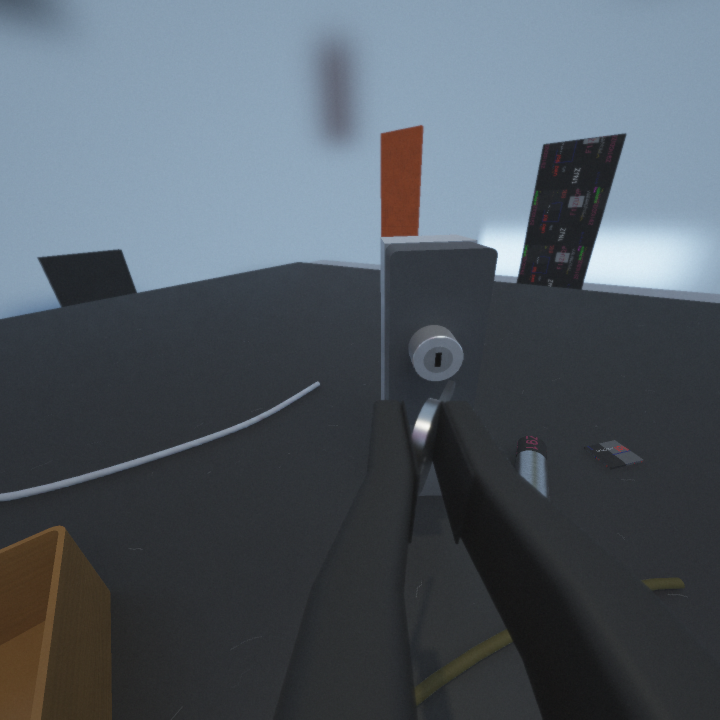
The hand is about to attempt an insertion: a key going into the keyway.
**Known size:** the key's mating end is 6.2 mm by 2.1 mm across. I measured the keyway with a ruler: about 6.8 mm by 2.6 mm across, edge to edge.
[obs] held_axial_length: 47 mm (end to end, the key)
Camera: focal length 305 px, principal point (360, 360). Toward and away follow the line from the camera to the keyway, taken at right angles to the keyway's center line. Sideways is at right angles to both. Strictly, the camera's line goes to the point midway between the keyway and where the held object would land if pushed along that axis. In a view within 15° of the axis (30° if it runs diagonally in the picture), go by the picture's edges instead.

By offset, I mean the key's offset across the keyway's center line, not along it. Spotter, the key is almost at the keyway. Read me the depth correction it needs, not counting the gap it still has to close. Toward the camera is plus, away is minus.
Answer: -0.9 mm
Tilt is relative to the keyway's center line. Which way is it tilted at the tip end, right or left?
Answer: right
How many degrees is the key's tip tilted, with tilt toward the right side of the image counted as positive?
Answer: 22°
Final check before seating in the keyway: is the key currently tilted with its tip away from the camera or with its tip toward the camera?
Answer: It is tilted with its tip 15° away from the camera.
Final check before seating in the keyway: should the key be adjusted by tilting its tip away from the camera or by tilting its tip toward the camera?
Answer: It should be adjusted by tilting its tip 15° toward the camera.
